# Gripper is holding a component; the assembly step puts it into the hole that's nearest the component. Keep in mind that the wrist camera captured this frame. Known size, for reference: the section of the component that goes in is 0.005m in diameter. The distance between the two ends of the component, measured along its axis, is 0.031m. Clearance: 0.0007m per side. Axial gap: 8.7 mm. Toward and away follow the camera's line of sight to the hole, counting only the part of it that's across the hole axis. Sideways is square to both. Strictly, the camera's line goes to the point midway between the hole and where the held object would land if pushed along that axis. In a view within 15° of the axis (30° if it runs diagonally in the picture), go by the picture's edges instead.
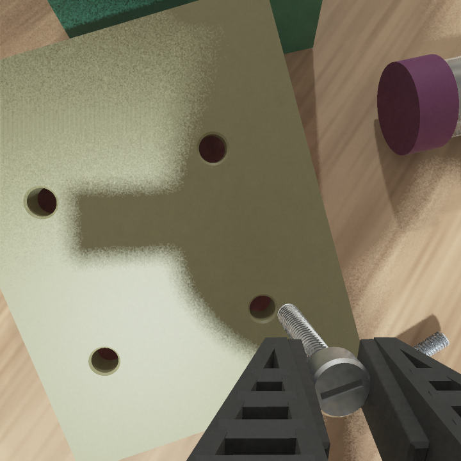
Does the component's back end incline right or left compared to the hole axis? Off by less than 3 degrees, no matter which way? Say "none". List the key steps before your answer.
Tip at [287, 313]
30 mm back along its center line: [338, 385]
If it were straight, that would be at [334, 386]
The difference has a component of 4.6 px right
At about 6.68 px/mm, that's 4.6 / 6.68 = 0.7 mm
Its back end leans asin(0.7 / 30) = 1° that way, so its tip points left
Answer: none

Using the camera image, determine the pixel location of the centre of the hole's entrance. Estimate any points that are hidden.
[262, 308]

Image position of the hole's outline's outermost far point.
[268, 319]

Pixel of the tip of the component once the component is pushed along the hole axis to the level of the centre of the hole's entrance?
[279, 300]
